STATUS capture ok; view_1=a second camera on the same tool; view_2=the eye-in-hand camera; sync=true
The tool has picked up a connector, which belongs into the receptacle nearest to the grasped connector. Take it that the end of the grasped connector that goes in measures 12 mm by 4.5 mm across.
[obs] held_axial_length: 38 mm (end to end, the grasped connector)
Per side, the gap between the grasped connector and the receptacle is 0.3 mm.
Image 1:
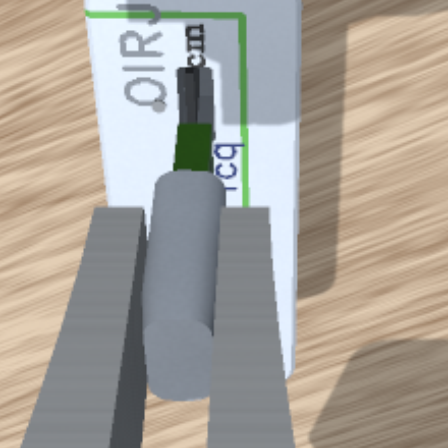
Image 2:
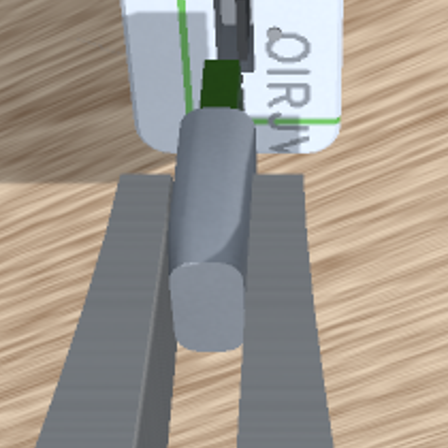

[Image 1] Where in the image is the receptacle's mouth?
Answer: [196, 105]
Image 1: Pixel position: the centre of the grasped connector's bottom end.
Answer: [196, 158]
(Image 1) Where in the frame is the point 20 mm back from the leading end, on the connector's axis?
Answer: [188, 257]
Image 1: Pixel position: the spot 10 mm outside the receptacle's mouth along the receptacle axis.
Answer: [192, 147]
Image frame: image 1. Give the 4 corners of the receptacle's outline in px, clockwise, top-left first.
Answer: [176, 67], [212, 67], [215, 141], [180, 141]
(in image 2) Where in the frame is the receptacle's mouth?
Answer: [234, 33]
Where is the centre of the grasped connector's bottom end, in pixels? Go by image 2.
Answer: [224, 98]
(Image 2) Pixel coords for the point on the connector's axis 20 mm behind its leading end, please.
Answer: [216, 200]
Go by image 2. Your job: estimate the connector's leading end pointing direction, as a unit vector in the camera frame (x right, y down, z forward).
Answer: [-0.01, -0.70, 0.72]
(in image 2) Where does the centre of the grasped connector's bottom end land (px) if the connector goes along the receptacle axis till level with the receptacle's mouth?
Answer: [229, 38]
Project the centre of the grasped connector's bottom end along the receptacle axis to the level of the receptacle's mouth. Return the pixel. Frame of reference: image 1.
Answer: [201, 100]
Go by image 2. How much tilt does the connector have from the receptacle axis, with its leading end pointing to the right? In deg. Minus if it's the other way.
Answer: 0
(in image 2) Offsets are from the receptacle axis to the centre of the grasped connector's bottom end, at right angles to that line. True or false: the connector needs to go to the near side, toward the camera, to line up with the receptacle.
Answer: True
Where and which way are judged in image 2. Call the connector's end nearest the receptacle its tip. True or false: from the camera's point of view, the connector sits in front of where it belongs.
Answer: False
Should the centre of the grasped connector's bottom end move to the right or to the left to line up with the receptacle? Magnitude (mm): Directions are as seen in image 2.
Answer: 0.6 mm right
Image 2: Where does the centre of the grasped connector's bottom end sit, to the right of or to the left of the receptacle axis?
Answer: left
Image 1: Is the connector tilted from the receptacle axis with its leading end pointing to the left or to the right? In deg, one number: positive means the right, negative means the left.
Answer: 0
